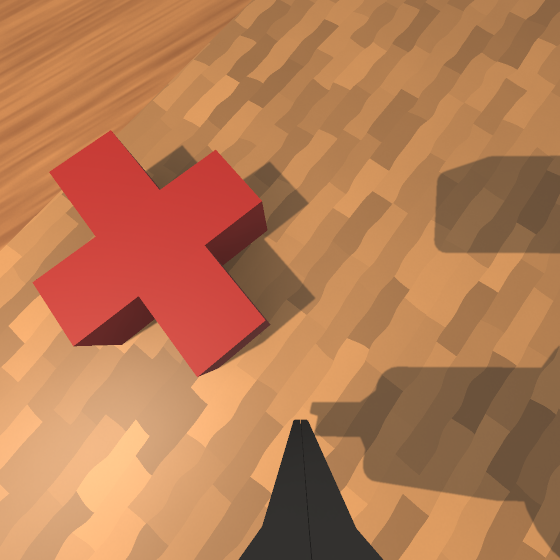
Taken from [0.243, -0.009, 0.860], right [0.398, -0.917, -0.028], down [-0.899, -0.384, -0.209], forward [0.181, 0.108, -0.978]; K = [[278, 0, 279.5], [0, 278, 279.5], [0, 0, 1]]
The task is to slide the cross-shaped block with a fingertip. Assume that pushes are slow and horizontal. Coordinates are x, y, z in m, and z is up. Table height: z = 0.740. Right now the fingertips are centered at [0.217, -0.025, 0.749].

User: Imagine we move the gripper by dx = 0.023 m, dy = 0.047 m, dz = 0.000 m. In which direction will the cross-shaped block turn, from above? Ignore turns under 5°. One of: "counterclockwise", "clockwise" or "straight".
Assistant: straight
